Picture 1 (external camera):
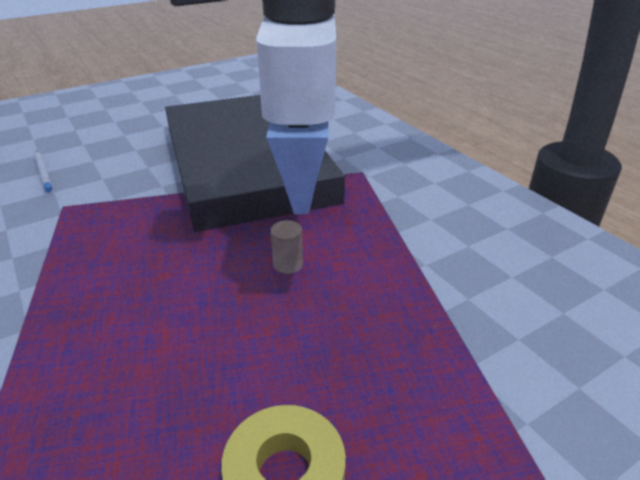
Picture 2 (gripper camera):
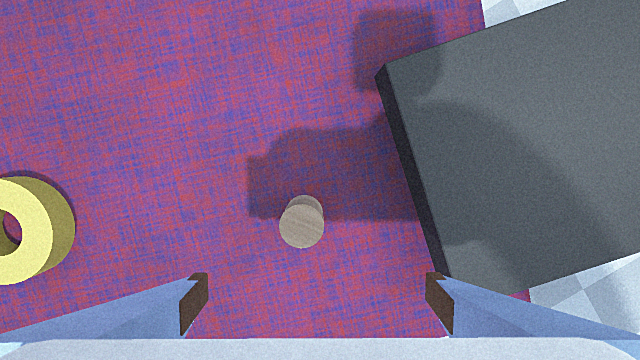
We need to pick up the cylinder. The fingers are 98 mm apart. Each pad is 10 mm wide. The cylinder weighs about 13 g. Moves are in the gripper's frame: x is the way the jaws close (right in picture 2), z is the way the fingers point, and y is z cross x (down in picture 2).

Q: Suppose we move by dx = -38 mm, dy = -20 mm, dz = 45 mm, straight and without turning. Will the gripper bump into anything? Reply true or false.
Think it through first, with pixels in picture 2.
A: Path of the gripper's tip: (317, 286) to (252, 220)
Height above the table: 85 mm to 41 mm
Nothing is in the way.
Answer: false
